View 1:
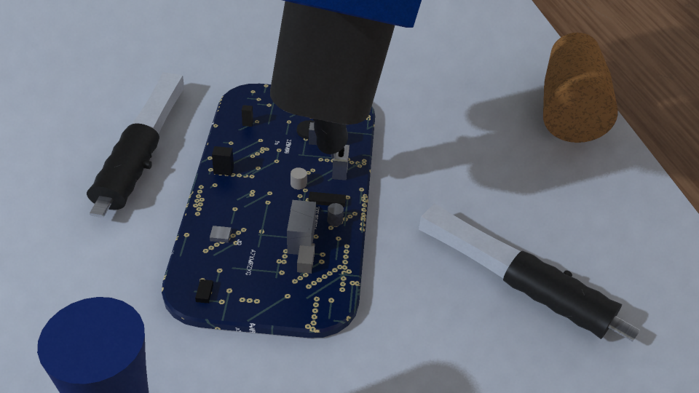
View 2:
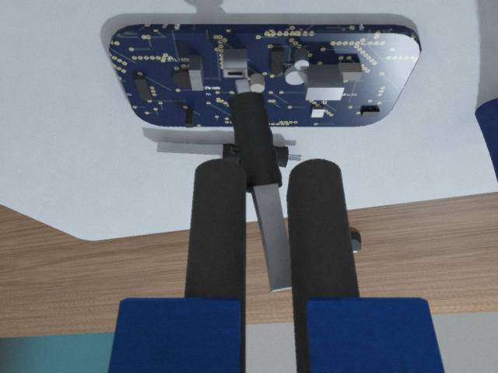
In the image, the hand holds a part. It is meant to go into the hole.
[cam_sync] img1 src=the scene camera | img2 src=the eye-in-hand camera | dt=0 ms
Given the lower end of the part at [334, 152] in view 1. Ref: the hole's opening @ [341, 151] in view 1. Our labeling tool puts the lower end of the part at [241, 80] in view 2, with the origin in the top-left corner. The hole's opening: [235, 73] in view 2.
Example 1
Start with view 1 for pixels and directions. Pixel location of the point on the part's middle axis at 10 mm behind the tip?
[330, 129]
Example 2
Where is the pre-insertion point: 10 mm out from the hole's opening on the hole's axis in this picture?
[343, 123]
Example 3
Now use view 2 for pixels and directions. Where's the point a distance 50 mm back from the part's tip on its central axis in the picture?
[277, 250]
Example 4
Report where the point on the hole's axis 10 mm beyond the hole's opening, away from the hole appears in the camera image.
[234, 102]
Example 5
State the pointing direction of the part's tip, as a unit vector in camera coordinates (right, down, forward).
[-0.18, -0.93, 0.31]
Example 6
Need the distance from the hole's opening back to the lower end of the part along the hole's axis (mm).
1.1 mm
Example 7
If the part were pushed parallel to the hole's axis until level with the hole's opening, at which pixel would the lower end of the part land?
[241, 77]
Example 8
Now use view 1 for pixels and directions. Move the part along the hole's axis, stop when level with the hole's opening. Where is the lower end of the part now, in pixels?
[334, 155]
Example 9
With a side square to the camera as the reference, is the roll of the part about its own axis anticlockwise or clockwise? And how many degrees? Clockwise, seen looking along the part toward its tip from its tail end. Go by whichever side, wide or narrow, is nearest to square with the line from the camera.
clockwise, 18 deg
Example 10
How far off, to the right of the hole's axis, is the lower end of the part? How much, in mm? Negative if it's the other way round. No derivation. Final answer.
-1.8
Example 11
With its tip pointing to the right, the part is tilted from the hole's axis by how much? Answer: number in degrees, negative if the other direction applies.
7
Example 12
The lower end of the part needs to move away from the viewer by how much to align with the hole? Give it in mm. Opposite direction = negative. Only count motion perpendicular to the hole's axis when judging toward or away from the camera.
1.8
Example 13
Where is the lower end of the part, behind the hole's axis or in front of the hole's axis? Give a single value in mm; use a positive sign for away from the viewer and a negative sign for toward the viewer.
-1.8
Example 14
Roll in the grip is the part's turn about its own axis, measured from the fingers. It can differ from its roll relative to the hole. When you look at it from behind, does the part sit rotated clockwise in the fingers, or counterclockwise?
clockwise
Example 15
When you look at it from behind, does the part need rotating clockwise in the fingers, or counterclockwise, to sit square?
counterclockwise
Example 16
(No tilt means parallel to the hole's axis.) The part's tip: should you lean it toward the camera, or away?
toward
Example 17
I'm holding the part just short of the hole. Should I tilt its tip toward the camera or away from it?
Toward the camera.
